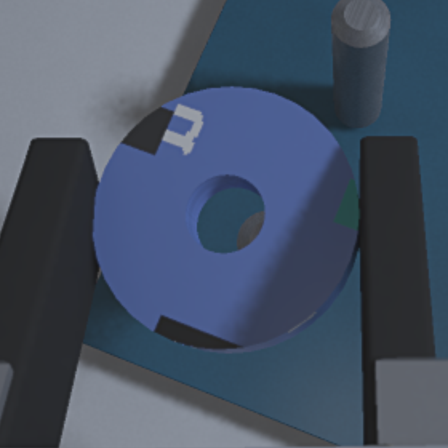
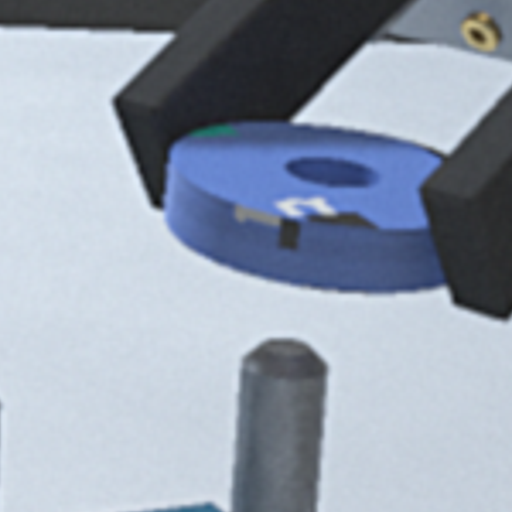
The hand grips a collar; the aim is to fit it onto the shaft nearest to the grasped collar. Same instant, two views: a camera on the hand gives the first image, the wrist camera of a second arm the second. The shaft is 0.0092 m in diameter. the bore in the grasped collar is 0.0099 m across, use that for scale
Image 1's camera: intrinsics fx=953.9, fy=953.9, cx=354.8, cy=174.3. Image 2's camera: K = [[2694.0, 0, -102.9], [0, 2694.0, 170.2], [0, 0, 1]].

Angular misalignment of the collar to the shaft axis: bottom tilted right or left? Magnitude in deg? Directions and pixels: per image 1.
3° right

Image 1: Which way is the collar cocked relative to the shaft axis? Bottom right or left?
Right

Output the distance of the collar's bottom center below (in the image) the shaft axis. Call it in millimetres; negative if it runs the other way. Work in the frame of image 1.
0.7

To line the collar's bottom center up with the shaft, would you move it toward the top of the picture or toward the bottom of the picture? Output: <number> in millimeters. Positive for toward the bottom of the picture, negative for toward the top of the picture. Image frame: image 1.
-0.7

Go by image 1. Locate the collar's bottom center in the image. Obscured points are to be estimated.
(234, 224)

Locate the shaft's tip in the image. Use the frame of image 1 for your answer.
(267, 238)

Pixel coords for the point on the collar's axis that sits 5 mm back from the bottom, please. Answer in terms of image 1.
(227, 216)

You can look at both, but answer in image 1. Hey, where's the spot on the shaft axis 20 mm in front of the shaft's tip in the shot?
(254, 206)

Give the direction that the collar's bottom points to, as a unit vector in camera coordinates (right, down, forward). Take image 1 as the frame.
[0.04, 0.25, 0.97]

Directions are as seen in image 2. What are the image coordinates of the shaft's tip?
(286, 346)

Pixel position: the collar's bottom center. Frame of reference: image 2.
(324, 236)

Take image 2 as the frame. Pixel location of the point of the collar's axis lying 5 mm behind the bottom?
(330, 190)

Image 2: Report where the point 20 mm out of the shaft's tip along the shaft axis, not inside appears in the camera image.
(300, 162)

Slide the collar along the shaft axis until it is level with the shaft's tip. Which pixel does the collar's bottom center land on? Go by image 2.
(314, 353)

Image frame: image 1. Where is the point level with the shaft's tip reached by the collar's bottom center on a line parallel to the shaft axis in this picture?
(244, 243)

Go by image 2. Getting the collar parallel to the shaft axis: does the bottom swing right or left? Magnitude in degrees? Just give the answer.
3° right
